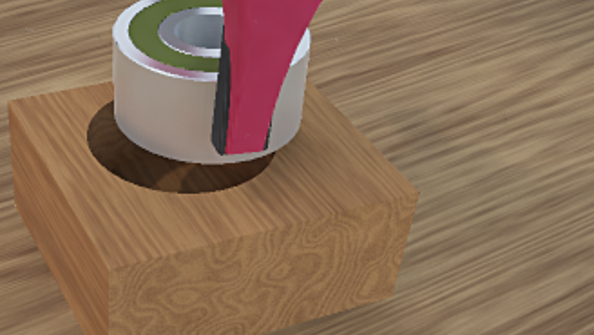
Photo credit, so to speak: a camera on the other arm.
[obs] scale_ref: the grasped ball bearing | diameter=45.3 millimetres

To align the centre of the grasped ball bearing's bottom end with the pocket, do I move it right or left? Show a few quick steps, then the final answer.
Leading end at (207,111), pocket at (181,136)
Gap along the axis ≈ 3.5 mm
Pushed straight in, it lands at (206,124)
Its miss has a component of 23.7 px right
Scale that way ≈ 4.12 px/mm
Offset = 23.7 / 4.12 = 5.8 mm
Answer: left
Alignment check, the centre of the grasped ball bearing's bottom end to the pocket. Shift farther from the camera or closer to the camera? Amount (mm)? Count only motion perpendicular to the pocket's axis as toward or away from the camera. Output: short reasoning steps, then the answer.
Leading end at (207,111), pocket at (181,136)
Gap along the axis ≈ 3.5 mm
Pushed straight in, it lands at (206,124)
Its miss has a component of 14.3 px farther from the camera
Scale that way ≈ 2.29 px/mm
Offset = 14.3 / 2.29 = 6.2 mm
Answer: closer, 6.2 mm
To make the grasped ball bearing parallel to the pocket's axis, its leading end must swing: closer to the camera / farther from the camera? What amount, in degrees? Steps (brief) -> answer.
If it were straight, the grasped ball bearing would be seen about 58° from end-on
It's seen about 60° from end-on
Its back end leans 60 - 58 = 2° farther from the camera, so its leading end points closer to the camera
Answer: farther, 2°
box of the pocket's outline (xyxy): [86, 86, 275, 193]
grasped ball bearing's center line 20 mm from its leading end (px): (211,34)
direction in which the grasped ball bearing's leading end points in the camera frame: [-0.02, 0.72, 0.69]
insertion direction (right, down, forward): [-0.05, 0.70, 0.71]
